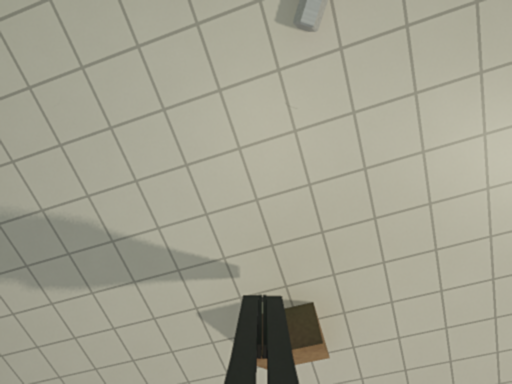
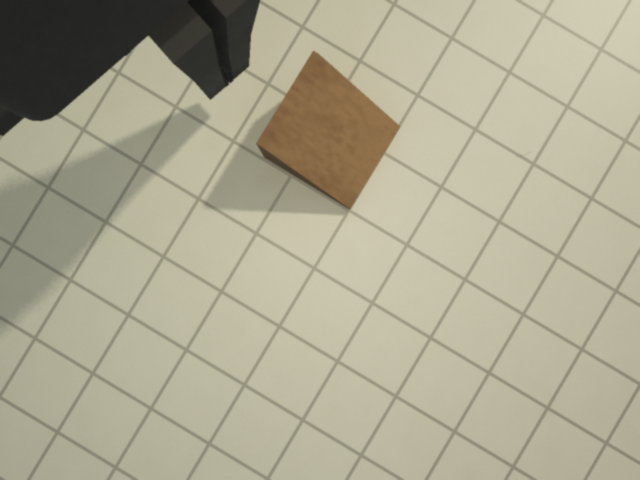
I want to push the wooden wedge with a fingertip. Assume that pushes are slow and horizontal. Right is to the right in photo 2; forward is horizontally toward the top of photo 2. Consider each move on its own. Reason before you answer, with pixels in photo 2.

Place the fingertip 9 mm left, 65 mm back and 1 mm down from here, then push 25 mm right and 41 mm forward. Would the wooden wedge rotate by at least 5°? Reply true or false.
Center of mass: [320, 130]
Path: [196, 270] to [273, 146]
Looking along the push, its line passes 10 mm left of the center of mass.
Pushing on the left turns it clockwise.
Answer: true

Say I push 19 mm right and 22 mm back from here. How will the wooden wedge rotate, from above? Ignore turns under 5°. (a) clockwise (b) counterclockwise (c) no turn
Center of mass: [320, 130]
Path: [223, 76] to [280, 141]
Looking along the push, its line passes 14 mm right of the center of mass.
Pushing on the right turns it counterclockwise.
Answer: b

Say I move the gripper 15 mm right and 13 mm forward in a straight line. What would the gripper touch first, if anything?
Path of the gripper's tip: [223, 76] to [268, 39]
Height above the table: 18 mm to 18 mm
Nothing is in the way.
Answer: Nothing
